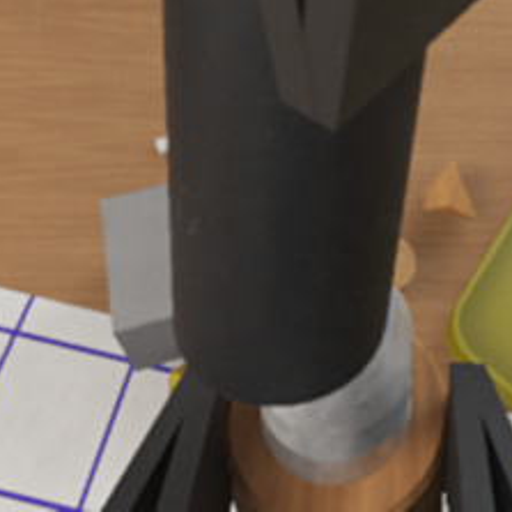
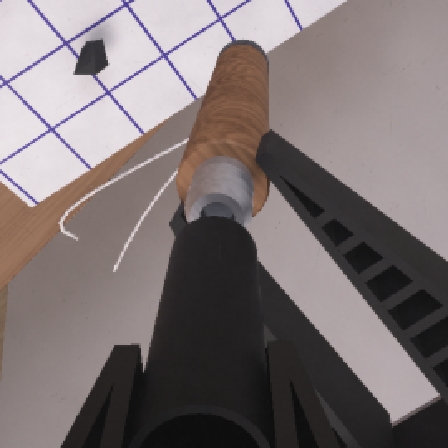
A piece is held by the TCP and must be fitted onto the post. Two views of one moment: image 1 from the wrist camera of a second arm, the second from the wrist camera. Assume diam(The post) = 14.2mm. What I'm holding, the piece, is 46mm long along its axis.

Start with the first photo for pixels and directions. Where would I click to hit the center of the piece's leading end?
(282, 305)

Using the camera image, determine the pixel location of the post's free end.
(332, 303)

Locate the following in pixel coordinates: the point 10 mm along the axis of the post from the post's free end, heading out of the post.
(328, 219)

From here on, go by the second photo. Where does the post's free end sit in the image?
(217, 218)

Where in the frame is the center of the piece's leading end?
(214, 255)

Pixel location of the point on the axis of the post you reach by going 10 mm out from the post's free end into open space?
(212, 247)

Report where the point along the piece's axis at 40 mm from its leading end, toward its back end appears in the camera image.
(202, 429)

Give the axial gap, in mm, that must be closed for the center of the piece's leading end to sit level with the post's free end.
5 mm

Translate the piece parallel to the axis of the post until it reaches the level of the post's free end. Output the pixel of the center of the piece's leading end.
(216, 241)

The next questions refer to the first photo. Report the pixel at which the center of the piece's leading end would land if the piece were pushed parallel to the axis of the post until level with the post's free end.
(286, 345)

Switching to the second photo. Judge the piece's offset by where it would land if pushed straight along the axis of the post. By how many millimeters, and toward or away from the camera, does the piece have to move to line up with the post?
5 mm toward the camera.

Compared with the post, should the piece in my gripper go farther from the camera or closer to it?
It should go closer to the camera.

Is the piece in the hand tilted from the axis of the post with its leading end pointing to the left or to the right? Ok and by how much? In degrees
left, 3°

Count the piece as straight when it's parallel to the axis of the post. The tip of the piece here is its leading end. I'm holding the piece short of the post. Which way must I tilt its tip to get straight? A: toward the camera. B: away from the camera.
A

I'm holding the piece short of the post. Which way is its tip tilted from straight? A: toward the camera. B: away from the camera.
B

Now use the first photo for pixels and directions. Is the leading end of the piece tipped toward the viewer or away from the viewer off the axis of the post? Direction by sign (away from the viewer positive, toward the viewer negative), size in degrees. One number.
-1

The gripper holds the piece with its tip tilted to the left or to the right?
The tip is tilted to the left.

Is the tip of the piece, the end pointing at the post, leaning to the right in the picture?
No
